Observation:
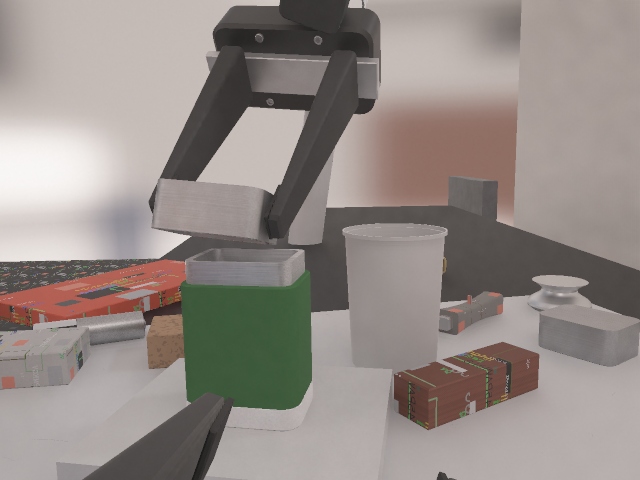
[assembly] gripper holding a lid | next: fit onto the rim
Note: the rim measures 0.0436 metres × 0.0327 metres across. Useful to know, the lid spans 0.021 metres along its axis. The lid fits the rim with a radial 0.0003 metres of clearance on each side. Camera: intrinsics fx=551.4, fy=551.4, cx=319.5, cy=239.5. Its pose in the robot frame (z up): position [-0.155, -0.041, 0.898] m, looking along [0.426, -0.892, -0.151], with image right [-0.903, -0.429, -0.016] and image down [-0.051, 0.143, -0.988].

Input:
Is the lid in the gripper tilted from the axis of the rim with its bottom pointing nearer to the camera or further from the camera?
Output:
nearer

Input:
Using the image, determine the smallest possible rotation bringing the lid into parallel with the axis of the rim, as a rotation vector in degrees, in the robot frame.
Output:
[-14, 2, 0]

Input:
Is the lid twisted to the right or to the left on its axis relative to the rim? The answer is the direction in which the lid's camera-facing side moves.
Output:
left

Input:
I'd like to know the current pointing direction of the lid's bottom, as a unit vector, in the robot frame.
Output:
[0.03, 0.25, -0.97]

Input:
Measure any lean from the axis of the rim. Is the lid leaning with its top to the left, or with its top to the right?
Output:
Top to the right

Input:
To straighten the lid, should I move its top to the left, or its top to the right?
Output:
Top to the left

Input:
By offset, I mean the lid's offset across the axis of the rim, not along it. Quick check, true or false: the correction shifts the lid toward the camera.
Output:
True

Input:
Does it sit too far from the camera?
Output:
Yes.

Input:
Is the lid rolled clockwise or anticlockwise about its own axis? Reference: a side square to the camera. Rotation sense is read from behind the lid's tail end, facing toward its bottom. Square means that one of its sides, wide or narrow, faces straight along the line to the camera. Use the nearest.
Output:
clockwise

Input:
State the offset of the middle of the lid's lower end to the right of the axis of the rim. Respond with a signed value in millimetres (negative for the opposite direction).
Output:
-12.8
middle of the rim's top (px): (247, 255)
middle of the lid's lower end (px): (215, 236)
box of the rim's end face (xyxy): [180, 247, 306, 263]
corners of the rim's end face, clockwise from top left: (180, 261), (211, 247), (306, 249), (289, 263)
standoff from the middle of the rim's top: 5.9 mm
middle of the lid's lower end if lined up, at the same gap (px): (246, 241)
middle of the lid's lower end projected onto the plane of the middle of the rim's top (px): (216, 250)
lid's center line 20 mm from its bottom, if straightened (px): (213, 190)
